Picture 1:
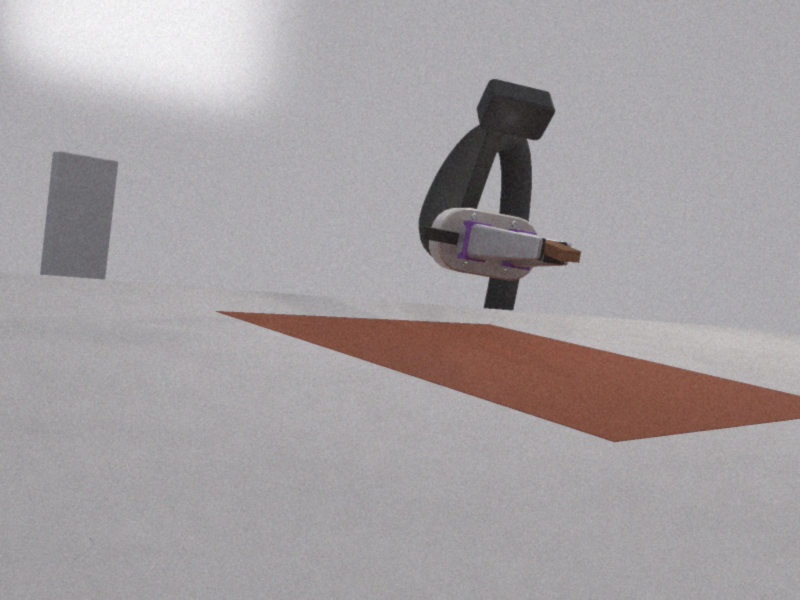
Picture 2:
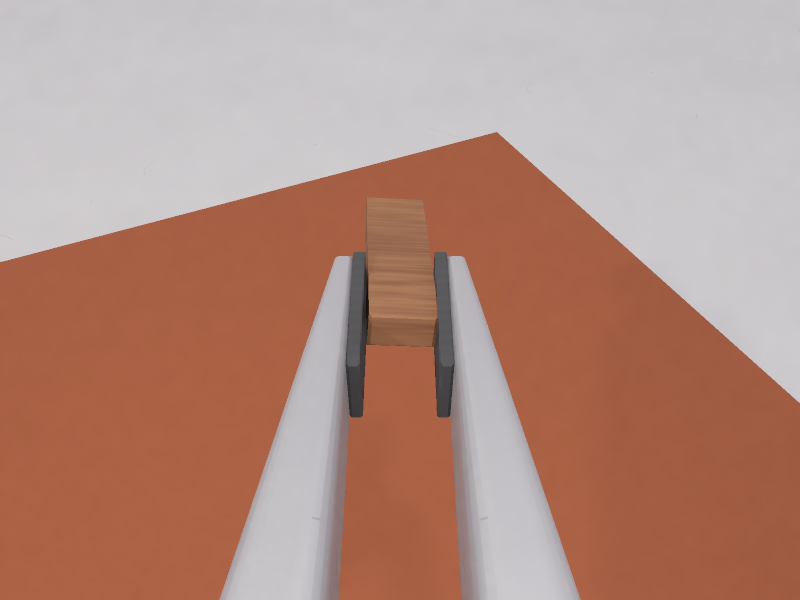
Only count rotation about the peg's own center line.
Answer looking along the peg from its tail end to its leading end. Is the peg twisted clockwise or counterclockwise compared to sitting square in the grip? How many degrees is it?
clockwise, 5°
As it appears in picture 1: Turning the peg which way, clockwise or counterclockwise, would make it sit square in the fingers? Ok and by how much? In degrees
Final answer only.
clockwise, 5°
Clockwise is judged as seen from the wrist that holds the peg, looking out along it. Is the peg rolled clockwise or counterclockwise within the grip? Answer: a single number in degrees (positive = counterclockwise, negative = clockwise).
-5
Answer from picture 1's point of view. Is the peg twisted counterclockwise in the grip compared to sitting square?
yes
